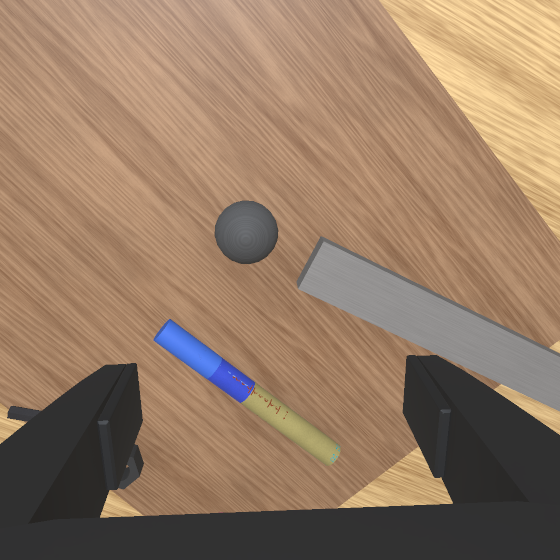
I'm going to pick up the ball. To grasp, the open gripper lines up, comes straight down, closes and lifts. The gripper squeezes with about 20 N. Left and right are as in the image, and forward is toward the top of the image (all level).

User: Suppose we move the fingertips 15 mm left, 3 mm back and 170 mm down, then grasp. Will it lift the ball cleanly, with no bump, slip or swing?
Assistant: Yes.
